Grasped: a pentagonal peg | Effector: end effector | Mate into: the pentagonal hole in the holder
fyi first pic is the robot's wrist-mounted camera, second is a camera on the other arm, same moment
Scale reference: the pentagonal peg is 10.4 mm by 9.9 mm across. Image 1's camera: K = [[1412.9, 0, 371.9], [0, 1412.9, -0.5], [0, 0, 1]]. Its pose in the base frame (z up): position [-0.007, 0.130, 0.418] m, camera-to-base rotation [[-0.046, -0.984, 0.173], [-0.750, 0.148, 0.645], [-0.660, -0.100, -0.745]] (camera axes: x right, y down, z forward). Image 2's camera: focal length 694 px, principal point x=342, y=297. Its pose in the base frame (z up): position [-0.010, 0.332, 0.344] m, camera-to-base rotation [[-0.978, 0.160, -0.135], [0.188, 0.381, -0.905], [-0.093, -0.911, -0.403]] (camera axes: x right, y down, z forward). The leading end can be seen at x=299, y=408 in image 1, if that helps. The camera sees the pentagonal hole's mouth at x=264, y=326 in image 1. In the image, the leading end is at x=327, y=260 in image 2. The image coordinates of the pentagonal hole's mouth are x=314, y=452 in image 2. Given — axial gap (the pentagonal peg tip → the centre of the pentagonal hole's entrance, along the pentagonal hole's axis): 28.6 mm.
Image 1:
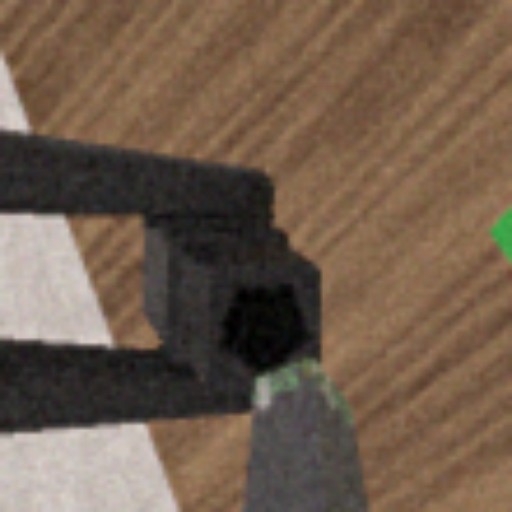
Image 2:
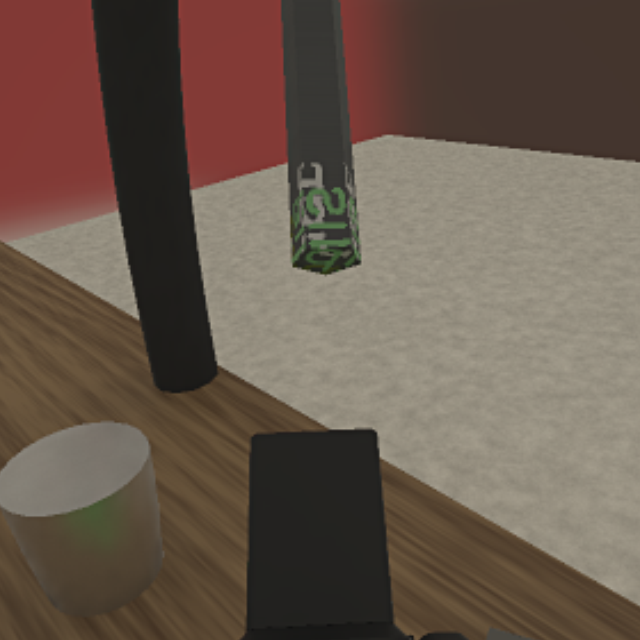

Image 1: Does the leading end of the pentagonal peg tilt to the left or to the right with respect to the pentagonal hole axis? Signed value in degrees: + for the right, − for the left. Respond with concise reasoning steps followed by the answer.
Leading end at x=299, y=408
30 mm back along its center line: x=301, y=496
If it were straight, that would be at x=382, y=497
The difference has a component of 78.7 px to the left
At about 11.51 px/mm, that's 78.7 / 11.51 = 6.8 mm
Its back end leans asin(6.8 / 30) = 13° that way, so its leading end points to the right
Final answer: 13
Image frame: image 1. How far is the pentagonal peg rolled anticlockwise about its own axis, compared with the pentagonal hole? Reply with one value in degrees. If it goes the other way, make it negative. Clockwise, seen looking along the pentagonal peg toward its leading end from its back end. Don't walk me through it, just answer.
19
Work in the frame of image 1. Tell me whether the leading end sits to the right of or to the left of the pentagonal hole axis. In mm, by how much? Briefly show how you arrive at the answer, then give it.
Leading end at x=299, y=408, pentagonal hole at x=264, y=326
Gap along the axis ≈ 28.6 mm
Pushed straight in, it lands at x=245, y=350
Its miss has a component of 19.2 px to the left
Scale that way ≈ 7.9 px/mm
Offset = 19.2 / 7.9 = 2.4 mm
Final answer: left, 2.4 mm
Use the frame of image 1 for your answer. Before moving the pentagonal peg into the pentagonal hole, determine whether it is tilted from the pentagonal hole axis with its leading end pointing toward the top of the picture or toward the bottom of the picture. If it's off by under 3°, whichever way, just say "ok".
ok
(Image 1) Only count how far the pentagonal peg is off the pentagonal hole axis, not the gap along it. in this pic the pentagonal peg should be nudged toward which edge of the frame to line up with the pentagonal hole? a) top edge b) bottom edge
a
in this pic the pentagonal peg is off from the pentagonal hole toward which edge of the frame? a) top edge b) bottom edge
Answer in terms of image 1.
b
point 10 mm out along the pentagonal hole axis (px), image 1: x=282, y=343
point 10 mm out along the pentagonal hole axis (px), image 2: x=312, y=382
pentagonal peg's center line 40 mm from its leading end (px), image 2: x=313, y=43
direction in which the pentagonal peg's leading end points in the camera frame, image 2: [0.07, 0.93, -0.36]
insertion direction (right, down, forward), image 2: [0.06, 0.82, -0.56]
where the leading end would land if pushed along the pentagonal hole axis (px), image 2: x=337, y=444
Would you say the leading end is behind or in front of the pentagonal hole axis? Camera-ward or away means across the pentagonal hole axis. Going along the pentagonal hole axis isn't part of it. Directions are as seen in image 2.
in front
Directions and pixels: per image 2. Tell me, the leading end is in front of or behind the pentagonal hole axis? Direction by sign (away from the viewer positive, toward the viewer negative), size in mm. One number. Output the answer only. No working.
-2.4
